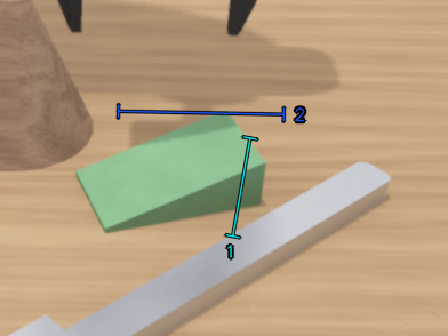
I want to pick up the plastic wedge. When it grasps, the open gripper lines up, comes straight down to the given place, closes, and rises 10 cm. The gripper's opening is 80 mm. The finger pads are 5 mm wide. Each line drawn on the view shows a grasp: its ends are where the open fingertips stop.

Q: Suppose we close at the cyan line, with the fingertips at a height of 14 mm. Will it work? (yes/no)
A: no
